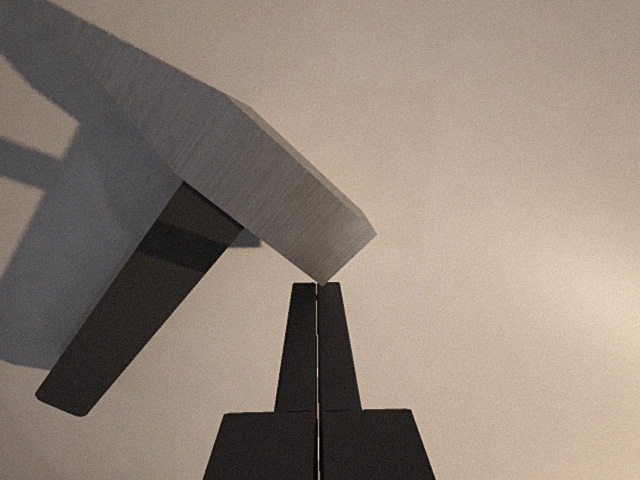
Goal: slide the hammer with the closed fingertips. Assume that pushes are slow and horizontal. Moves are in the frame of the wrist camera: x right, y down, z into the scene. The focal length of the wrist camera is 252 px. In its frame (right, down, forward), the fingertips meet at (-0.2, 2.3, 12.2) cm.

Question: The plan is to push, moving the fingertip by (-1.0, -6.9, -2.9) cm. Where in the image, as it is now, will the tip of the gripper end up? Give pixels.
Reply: (287, 117)

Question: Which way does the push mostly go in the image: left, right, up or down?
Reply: up

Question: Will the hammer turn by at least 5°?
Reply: Yes.

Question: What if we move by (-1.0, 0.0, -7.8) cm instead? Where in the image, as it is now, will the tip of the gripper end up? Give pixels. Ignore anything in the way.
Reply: (250, 373)

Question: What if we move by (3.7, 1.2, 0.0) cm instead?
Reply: (393, 312)
